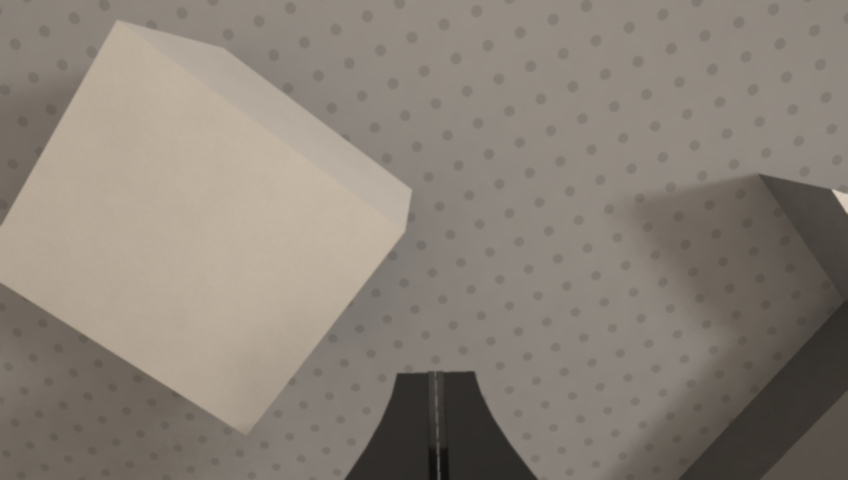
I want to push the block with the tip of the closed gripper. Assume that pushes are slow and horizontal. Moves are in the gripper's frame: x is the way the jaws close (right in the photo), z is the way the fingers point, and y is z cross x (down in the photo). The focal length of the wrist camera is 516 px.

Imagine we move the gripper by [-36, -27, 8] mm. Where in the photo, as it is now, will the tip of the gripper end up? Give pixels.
[271, 280]

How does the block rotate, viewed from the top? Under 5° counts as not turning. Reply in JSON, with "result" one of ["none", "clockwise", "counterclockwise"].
{"result": "none"}

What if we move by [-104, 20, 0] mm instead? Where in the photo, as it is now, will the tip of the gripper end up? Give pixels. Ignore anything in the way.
[36, 454]
